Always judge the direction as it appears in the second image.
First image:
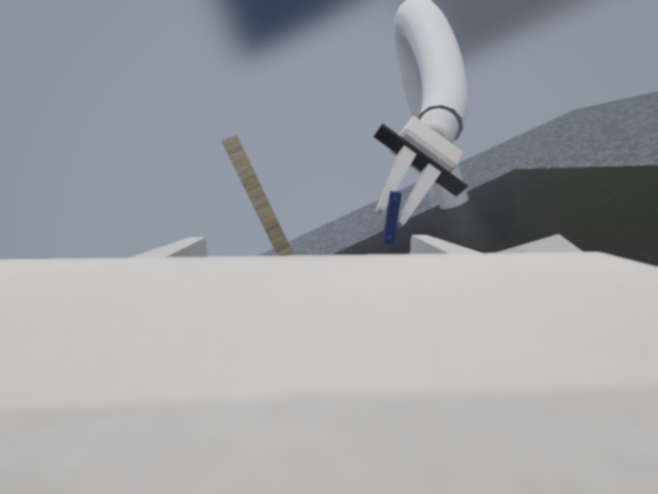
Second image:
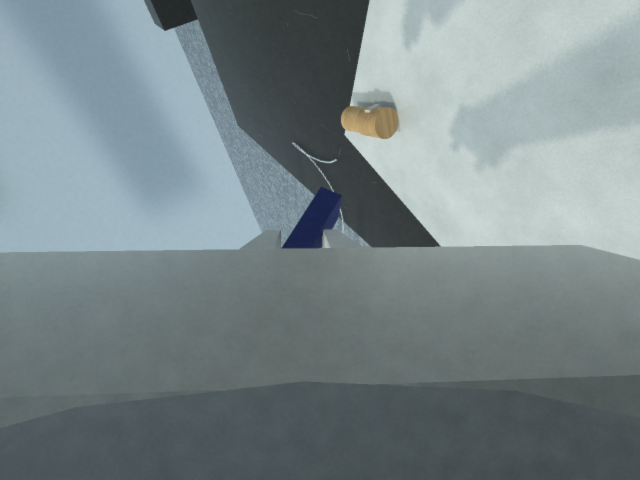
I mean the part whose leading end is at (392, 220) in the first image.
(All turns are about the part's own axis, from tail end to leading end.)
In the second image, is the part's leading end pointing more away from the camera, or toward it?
Away
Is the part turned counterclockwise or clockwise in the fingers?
Clockwise
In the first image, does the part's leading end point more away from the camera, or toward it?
Toward
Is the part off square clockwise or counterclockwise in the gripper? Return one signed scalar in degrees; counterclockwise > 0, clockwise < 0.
-29
